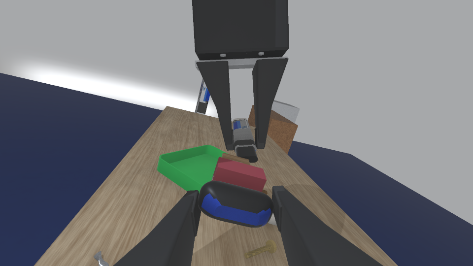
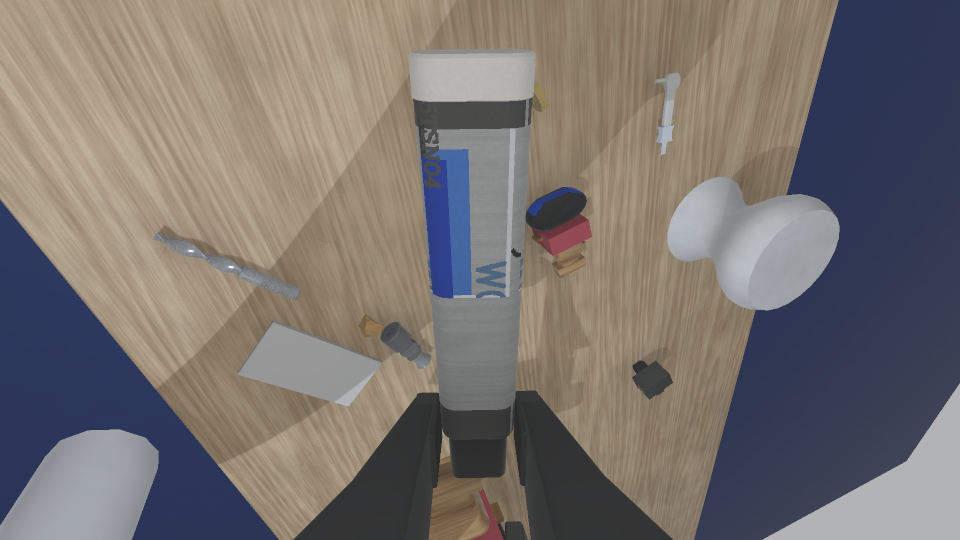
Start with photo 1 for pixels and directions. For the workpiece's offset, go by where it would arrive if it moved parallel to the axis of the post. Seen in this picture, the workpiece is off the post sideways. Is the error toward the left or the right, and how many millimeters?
Toward the left, 11.8 mm
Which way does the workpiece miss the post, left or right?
left
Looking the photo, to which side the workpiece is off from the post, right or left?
Left
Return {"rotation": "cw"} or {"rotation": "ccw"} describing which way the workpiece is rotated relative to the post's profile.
{"rotation": "cw"}
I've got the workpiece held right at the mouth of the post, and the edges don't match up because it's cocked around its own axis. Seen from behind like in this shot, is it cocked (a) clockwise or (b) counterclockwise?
a
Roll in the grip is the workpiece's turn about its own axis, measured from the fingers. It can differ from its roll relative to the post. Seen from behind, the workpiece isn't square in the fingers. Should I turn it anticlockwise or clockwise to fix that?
anticlockwise
